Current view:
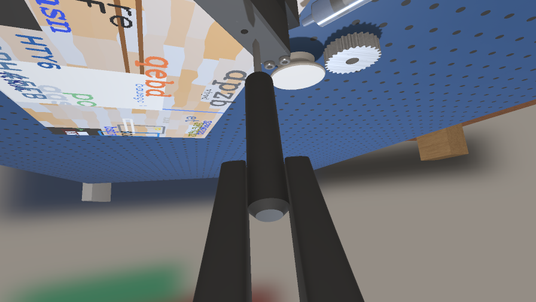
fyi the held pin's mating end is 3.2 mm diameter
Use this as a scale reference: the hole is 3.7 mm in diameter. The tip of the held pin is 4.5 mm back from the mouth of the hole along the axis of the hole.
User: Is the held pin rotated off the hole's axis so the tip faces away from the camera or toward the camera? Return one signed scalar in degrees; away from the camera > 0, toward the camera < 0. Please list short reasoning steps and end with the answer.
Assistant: If it were straight, the held pin would be seen about 56° from end-on
It's seen about 28° from end-on
Its back end leans 56 - 28 = 28° toward the camera, so its tip points away from the camera
Answer: 28

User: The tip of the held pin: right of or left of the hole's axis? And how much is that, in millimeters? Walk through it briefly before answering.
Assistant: Tip at (255, 39), hole at (244, 31)
Gap along the axis ≈ 4.5 mm
Pushed straight in, it lands at (254, 30)
Its miss has a component of 10.5 px right
Scale that way ≈ 2.07 px/mm
Offset = 10.5 / 2.07 = 5.1 mm
Answer: right, 5.1 mm

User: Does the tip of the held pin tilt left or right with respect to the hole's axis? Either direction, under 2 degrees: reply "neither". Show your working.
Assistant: Tip at (255, 39)
50 mm back along its center line: (261, 109)
If it were straight, that would be at (262, 140)
The difference has a component of 1.0 px left
At about 2.51 px/mm, that's 1.0 / 2.51 = 0.4 mm
Its back end leans asin(0.4 / 50) = 0° that way
Answer: neither

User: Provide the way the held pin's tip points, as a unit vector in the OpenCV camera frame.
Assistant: [-0.06, -0.76, 0.65]

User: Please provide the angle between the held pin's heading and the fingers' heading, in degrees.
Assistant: 0 degrees
